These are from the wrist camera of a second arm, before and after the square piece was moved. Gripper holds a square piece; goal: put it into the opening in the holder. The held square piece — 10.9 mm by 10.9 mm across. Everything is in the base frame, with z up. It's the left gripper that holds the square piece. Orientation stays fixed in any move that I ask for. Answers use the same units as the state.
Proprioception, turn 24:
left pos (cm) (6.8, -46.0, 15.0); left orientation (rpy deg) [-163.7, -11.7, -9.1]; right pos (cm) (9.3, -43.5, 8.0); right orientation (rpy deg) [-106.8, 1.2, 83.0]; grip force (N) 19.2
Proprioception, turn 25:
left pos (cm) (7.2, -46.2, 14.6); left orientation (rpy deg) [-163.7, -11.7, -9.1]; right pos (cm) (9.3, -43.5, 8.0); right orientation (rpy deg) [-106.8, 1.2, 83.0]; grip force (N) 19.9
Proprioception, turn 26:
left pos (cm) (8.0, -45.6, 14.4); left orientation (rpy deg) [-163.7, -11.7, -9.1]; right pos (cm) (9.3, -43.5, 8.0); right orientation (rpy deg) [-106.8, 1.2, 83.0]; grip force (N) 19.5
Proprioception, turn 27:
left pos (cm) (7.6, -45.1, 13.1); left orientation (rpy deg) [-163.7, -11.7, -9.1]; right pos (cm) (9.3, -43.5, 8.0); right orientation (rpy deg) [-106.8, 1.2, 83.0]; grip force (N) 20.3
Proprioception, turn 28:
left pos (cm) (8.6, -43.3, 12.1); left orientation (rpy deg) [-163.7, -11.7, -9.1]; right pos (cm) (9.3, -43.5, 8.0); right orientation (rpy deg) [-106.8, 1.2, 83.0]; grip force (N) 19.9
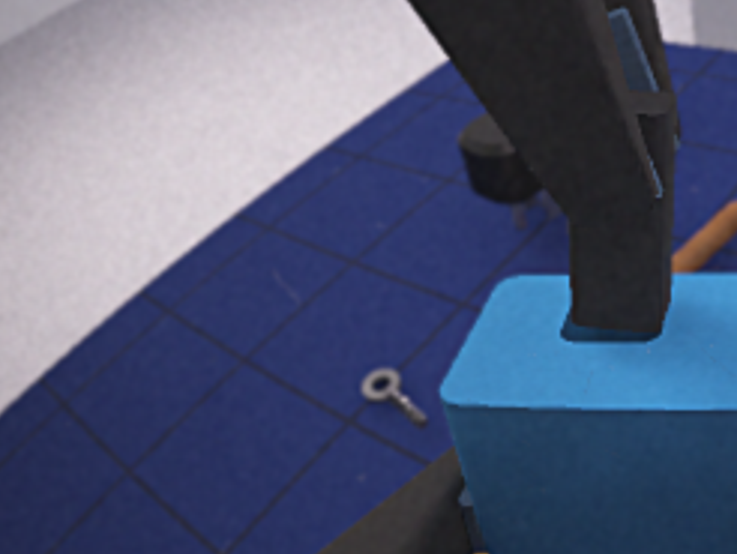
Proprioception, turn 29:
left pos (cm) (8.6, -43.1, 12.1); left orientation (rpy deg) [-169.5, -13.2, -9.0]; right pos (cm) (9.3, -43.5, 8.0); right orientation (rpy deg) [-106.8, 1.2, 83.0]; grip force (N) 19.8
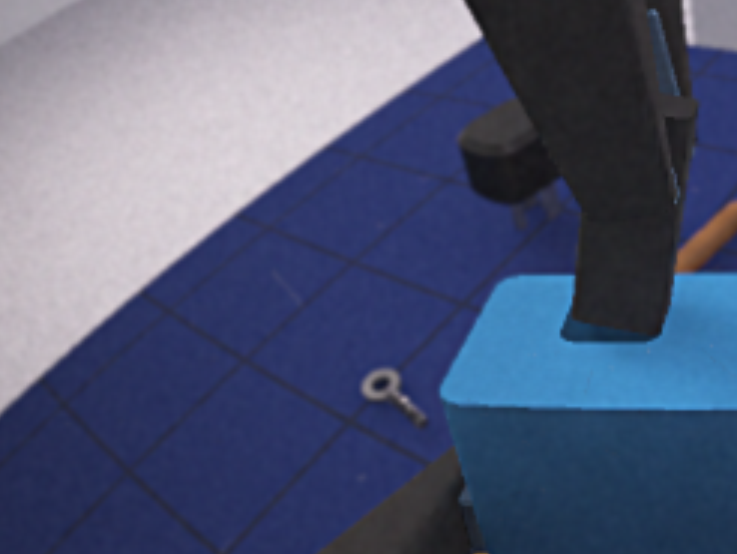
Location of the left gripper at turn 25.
(7.2, -46.2, 14.6)
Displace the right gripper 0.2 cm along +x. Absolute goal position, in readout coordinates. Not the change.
(9.5, -43.5, 8.0)
